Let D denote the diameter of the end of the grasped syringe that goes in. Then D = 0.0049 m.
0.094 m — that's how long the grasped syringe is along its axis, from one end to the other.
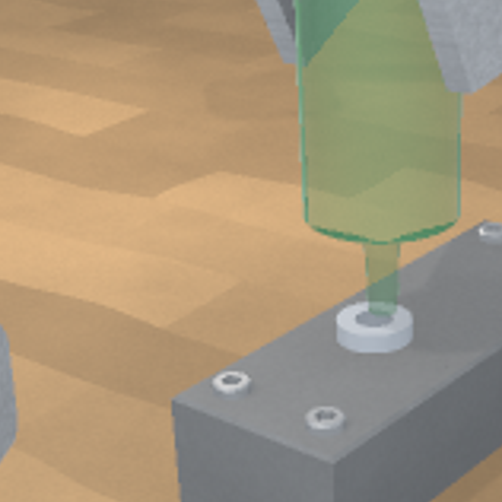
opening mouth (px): (374, 318)
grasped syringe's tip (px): (382, 310)
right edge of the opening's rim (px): (393, 318)
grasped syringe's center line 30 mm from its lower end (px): (380, 92)
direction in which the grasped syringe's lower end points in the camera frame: [0.01, 0.87, 0.49]
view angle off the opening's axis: 64°
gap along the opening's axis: 1.2 mm
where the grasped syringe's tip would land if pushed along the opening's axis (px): (383, 318)

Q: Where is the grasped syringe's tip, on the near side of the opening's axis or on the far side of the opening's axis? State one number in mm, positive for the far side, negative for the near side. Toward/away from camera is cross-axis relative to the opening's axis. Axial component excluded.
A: 0.0

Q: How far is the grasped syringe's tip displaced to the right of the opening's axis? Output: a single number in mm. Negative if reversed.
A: 1.2

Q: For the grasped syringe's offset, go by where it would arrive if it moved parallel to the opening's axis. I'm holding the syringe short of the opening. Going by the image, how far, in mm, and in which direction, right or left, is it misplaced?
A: 1.2 mm, right
